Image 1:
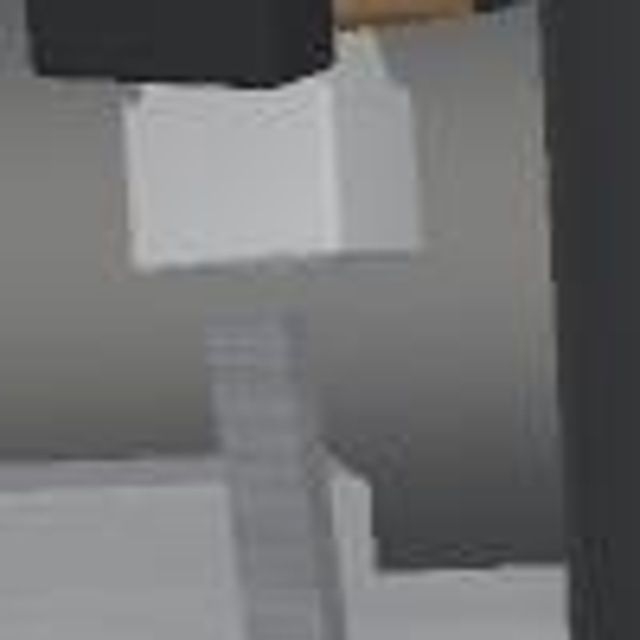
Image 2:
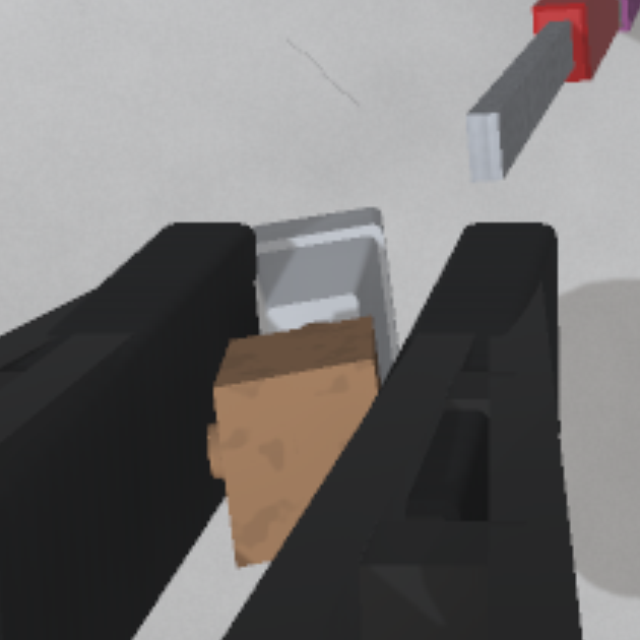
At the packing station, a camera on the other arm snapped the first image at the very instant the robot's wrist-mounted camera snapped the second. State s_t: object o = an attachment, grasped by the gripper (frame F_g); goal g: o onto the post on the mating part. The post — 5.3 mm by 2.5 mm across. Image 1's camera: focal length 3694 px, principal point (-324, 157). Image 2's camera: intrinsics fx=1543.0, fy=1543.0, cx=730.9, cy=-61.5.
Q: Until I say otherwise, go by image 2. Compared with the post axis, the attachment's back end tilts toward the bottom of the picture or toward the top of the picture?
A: up
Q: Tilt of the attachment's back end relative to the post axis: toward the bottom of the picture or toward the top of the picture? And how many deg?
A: up, 6°
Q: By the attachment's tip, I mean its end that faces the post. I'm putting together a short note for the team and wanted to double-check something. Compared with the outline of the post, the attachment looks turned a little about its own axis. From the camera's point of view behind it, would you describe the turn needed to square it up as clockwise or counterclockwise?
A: Clockwise
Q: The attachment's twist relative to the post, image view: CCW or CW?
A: CCW
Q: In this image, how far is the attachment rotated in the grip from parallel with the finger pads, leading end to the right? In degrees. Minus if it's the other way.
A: -13
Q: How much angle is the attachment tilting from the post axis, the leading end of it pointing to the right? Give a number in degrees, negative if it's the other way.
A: -14
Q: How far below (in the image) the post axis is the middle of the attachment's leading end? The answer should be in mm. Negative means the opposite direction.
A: 10.2
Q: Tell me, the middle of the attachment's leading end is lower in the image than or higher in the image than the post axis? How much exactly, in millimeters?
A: lower, 10.2 mm
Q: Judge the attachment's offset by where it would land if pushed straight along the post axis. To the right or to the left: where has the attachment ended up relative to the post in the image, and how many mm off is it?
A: To the left, 11.1 mm
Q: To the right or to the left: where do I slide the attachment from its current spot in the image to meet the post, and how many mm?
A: To the right, 11.1 mm
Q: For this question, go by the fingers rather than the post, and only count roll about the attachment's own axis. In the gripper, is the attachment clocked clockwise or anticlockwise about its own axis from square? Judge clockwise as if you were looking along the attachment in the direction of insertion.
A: anticlockwise
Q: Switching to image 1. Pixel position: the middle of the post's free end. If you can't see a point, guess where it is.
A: (254, 309)
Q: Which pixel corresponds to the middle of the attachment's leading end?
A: (277, 263)
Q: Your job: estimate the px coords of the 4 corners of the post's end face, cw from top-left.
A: (203, 314), (226, 303), (306, 305), (283, 316)
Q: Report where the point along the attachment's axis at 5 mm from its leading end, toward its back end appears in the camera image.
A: (270, 169)
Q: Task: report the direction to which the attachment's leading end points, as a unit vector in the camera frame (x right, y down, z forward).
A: [0.06, 1.00, -0.08]
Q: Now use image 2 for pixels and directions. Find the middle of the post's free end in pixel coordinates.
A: (484, 147)
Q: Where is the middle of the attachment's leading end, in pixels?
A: (325, 297)
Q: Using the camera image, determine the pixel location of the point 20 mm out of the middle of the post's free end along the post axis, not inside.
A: (434, 215)
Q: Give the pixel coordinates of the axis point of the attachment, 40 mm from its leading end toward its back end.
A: (305, 461)
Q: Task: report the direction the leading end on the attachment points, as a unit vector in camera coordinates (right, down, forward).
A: [-0.23, 0.02, 0.97]
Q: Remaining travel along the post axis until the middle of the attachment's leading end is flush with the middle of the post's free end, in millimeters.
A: 5.7 mm
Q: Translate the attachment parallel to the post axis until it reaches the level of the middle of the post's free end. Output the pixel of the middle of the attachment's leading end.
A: (345, 274)
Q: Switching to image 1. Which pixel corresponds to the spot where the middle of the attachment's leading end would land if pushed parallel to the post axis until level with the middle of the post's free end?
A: (290, 368)
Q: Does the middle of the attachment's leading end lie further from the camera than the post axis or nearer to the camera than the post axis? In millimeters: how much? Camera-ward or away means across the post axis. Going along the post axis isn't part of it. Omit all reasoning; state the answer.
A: nearer, 15.0 mm
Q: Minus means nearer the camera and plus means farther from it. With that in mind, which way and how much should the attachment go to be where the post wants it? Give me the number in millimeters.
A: +15.0 mm
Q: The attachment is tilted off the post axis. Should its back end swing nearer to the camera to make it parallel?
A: yes
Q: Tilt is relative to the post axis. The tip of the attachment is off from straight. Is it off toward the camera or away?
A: toward
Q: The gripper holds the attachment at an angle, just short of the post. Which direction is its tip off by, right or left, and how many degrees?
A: Left, 3 degrees
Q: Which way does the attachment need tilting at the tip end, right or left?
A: Right
